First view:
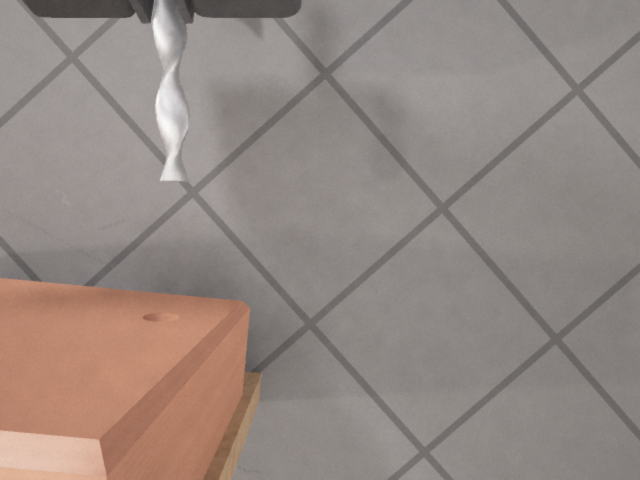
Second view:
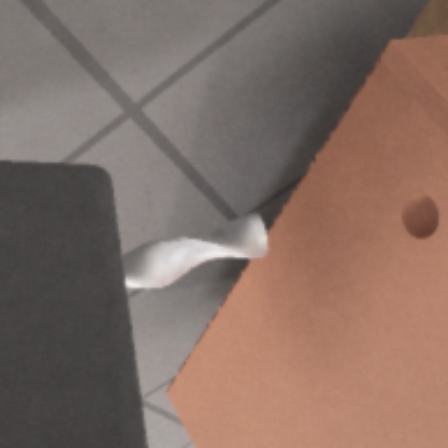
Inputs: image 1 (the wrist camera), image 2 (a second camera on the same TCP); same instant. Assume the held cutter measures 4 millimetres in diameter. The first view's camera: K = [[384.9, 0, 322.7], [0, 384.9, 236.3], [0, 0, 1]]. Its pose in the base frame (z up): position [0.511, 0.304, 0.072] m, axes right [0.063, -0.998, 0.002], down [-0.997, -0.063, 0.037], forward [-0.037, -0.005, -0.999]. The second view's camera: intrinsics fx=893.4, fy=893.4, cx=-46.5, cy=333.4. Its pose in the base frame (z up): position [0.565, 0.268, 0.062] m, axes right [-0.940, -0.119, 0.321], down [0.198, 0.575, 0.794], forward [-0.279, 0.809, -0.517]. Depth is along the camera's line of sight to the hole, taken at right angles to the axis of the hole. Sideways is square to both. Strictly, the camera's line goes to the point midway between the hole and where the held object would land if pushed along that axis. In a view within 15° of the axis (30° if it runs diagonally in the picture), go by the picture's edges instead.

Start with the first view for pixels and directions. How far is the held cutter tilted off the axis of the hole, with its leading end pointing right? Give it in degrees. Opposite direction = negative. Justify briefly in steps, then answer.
Leading end at [175, 181]
20 mm back along its center line: [169, 16]
If it were straight, that would be at [188, 21]
The difference has a component of 19.0 px left
At about 8.88 px/mm, that's 19.0 / 8.88 = 2.1 mm
Its rear end leans asin(2.1 / 20) = 6° that way, so its leading end points right
So: +6

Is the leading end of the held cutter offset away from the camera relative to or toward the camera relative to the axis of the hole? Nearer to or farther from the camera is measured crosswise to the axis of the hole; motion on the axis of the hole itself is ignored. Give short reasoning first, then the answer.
The first view: leading end at [175, 181], hole at [161, 317]
The second view: leading end at [259, 234], hole at [420, 216]
Let g be the gap along the axis, d the offset away from the first view's camera, and s the offset to the right in the first view
s ≈ 0.3 mm
In the first view it looks 16.9 mm out along the axis: 0.97 g + 0.26 d = 16.9
In the second view it looks -1.0 mm across the axis (down is positive): -0.55 d - 0.83 s = -1.0
Solving: g = 17.1 mm, d = 1.4 mm
So: away
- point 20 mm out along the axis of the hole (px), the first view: [174, 157]
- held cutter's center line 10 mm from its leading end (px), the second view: [161, 262]
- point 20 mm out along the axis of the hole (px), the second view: [241, 248]
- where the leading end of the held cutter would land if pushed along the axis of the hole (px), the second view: [411, 207]
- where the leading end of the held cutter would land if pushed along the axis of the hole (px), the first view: [164, 314]

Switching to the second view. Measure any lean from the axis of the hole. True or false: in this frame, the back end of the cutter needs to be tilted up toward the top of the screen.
True

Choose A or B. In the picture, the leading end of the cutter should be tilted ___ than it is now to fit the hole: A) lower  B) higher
A

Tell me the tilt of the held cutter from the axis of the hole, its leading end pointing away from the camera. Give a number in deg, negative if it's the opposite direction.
-3

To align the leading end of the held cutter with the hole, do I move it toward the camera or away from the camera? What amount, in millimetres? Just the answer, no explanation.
0.8 mm toward

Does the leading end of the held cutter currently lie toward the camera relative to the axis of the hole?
no
